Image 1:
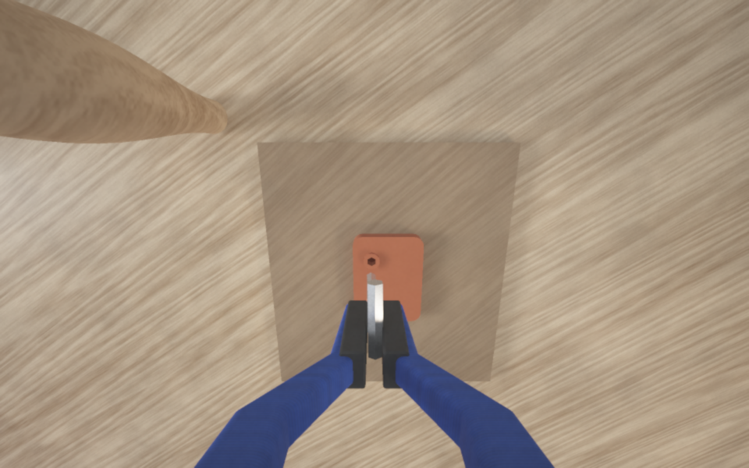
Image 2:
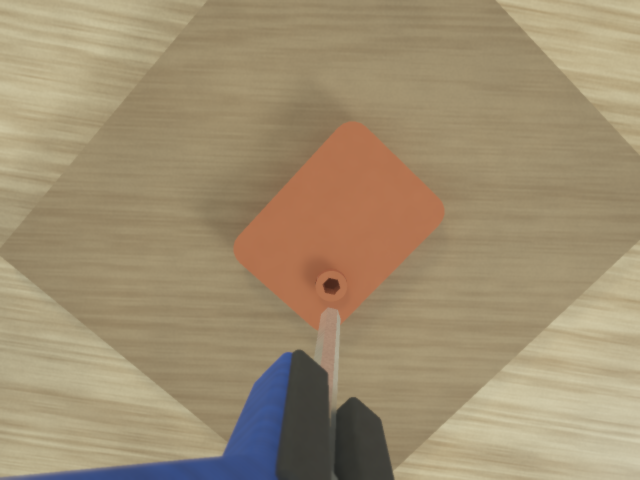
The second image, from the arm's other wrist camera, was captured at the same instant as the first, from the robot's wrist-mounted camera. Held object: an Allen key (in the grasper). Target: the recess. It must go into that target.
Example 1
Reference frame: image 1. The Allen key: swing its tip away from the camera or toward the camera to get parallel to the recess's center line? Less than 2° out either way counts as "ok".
toward
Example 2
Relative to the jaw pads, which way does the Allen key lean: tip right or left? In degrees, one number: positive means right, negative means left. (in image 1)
-2
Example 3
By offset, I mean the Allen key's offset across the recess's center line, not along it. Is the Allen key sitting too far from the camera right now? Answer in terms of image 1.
No
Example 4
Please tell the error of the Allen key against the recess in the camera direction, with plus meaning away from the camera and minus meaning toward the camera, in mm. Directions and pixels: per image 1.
-1 mm
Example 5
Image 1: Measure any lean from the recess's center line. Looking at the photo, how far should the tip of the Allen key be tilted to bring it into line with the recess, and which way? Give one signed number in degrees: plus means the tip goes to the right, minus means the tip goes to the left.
2°
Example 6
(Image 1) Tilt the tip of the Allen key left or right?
Right
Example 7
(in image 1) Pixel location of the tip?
(371, 276)
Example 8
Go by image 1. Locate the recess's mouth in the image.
(371, 261)
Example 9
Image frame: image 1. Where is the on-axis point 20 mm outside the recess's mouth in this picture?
(371, 275)
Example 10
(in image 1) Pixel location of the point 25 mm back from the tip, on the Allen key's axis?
(372, 297)
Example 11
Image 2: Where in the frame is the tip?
(330, 316)
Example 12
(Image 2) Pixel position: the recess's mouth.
(331, 286)
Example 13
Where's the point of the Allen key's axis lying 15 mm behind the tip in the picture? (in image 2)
(328, 340)
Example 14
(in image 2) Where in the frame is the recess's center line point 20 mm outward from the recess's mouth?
(333, 307)
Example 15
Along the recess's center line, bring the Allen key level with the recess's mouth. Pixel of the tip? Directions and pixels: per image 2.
(329, 288)
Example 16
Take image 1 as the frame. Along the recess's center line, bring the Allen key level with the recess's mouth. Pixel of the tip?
(371, 260)
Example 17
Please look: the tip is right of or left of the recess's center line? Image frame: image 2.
left
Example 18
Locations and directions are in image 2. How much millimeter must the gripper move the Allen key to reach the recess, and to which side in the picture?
1 mm to the right
